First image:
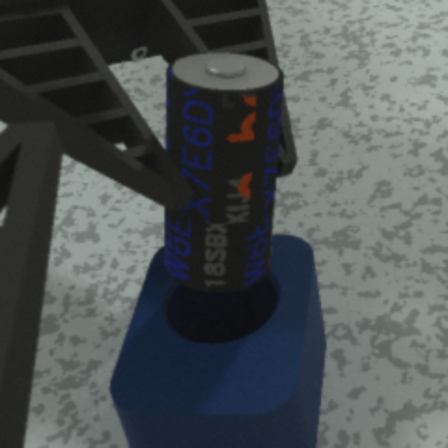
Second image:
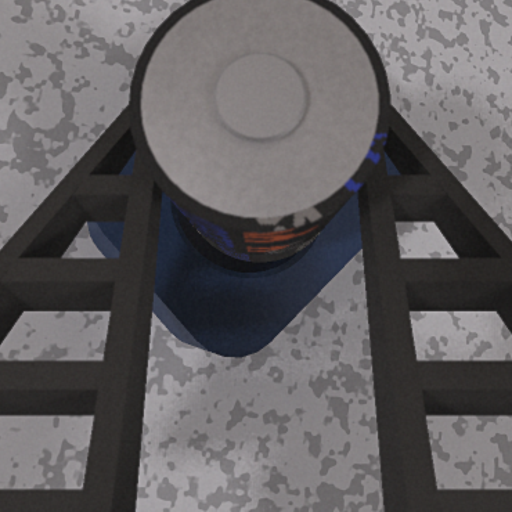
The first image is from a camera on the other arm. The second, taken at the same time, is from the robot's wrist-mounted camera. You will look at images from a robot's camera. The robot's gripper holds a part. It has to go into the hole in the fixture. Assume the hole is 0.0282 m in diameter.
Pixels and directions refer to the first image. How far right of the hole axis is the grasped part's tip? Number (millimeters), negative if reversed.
+1.0
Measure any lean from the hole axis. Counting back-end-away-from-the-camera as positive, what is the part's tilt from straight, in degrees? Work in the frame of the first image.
8 degrees
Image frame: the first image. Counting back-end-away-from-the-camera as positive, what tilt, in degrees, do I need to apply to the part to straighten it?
-8 degrees
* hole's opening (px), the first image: (221, 299)
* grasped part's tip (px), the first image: (217, 264)
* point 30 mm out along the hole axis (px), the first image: (199, 206)
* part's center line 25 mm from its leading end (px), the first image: (221, 172)
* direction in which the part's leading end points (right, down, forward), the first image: [-0.06, 0.90, 0.44]
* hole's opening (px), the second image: (250, 196)
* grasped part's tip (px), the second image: (259, 185)
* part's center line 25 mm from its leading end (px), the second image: (259, 154)
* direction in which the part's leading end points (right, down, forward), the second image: [0.00, 0.24, 0.97]
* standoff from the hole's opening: 11.2 mm
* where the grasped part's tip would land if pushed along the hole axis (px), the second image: (244, 195)
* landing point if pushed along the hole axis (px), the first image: (224, 297)
